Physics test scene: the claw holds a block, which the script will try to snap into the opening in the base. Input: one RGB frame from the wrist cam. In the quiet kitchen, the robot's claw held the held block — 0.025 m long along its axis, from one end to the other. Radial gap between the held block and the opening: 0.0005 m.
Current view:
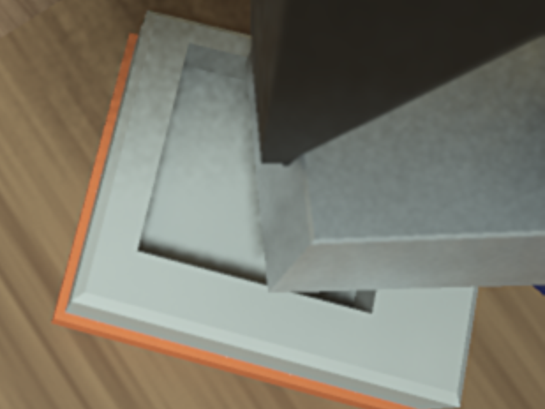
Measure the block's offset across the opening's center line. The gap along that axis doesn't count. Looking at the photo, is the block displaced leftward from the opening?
No
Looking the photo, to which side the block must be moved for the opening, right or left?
Left
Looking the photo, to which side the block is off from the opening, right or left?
Right
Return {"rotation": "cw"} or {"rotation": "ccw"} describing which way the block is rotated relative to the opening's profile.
{"rotation": "ccw"}
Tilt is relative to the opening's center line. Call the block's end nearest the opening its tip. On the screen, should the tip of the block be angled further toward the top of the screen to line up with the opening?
Yes
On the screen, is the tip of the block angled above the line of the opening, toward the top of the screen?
No
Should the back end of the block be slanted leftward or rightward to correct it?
It should be slanted rightward.
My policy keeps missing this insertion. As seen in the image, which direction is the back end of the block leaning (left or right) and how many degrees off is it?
Left, 7 degrees
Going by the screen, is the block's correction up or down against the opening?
The correction is up on the screen.
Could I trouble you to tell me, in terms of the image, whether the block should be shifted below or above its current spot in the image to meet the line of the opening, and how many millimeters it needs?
Above, 4.2 mm
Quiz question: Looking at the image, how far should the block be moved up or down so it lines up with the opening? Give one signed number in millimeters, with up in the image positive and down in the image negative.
+4.2 mm
